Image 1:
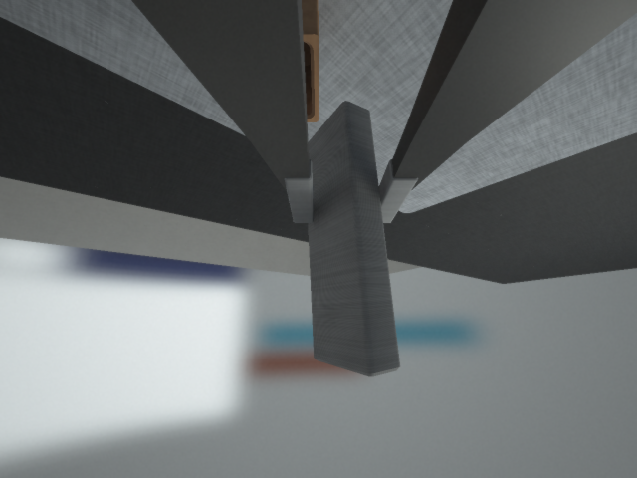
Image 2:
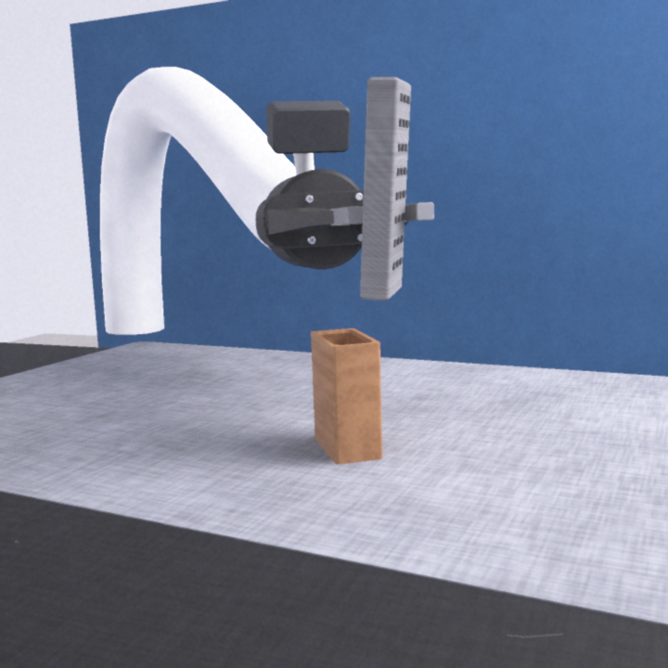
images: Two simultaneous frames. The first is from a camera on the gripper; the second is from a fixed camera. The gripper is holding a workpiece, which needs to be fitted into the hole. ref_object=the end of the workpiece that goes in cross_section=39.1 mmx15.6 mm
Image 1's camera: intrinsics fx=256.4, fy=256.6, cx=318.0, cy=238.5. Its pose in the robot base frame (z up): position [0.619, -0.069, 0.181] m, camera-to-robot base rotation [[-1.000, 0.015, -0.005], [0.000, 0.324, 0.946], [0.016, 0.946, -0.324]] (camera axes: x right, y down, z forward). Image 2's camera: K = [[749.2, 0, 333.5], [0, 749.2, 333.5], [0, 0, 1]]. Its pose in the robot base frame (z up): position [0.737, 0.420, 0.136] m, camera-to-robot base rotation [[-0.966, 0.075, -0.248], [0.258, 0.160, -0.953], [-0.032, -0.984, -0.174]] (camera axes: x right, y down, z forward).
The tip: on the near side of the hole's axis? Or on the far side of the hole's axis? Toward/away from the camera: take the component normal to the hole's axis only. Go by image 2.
Far side
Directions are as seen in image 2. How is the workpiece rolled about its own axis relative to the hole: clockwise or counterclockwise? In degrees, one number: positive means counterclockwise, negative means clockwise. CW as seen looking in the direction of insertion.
-30
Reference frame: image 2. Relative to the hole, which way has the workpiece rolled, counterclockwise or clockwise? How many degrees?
Clockwise, 30°
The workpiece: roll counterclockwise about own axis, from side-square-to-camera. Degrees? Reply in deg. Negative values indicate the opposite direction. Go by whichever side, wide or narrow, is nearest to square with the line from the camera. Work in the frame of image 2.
-11
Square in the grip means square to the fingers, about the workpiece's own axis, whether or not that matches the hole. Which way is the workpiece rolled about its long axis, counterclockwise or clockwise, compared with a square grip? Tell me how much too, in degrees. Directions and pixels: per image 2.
Clockwise, 30°
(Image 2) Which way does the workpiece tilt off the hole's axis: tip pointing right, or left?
Left
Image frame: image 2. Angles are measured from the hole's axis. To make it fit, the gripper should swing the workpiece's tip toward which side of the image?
Right
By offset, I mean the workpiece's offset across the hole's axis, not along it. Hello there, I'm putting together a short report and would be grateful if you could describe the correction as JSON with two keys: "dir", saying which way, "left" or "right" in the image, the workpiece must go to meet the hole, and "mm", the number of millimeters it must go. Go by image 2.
{"dir": "left", "mm": 21}
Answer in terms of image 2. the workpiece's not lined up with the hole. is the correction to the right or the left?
to the left
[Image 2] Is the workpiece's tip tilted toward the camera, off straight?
No.
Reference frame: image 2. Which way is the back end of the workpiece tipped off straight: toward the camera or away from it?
The back end is tipped toward the camera.
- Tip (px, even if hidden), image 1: x=334, y=129
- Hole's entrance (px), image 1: x=293, y=86
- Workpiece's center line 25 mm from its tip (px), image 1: x=337, y=173
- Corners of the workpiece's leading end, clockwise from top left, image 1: x=345, y=100, x=367, y=109, x=325, y=151, x=306, y=145
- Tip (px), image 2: x=381, y=293
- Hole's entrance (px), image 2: x=343, y=336
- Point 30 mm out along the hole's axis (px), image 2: x=342, y=282
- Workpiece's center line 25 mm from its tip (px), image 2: x=383, y=247
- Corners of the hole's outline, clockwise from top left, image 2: x=318, y=332, x=349, y=329, x=371, y=342, x=337, y=344
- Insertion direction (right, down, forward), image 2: [0.03, 0.98, 0.17]
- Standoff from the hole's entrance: 23 mm
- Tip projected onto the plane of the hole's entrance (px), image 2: x=382, y=335
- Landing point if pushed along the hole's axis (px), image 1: x=332, y=94
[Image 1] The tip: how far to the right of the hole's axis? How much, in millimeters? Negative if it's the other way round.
20
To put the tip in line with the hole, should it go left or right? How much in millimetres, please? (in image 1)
Left, 20 mm
